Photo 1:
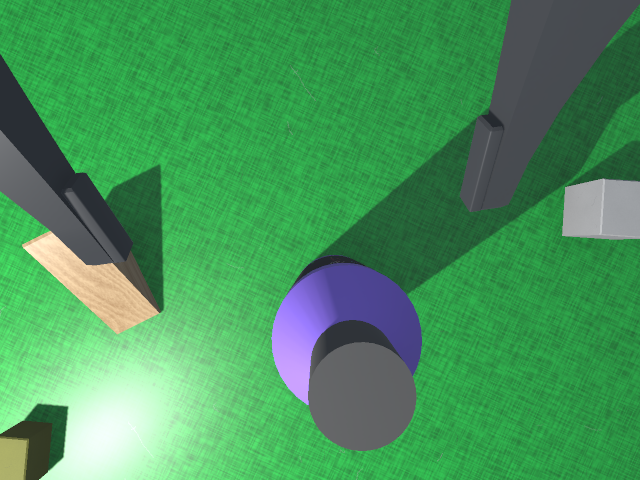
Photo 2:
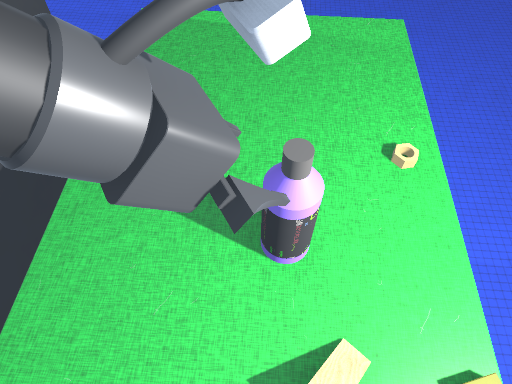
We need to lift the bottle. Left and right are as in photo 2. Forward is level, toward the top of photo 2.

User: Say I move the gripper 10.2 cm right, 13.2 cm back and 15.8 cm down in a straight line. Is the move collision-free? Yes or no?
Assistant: Yes
